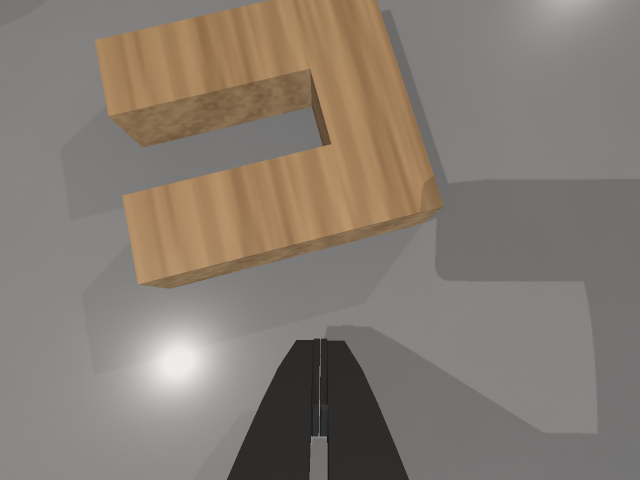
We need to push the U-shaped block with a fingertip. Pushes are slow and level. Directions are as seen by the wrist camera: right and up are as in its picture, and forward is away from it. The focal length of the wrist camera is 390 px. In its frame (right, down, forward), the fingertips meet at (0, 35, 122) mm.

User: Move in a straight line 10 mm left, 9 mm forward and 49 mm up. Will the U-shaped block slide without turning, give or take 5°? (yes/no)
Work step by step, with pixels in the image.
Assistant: The push goes from (320, 351) to (289, 199).
In the image, it goes mostly up.
The center of mass is at (278, 133). Projected to the push's height, it's at (277, 126).
The push's line passes through the center of mass.
Pushing up, through the center of mass, slides it with almost no turn.
Answer: yes

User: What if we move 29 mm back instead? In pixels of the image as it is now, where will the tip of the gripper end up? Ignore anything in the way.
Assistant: (320, 386)

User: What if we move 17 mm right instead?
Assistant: (374, 351)

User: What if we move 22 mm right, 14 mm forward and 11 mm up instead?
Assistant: (383, 310)
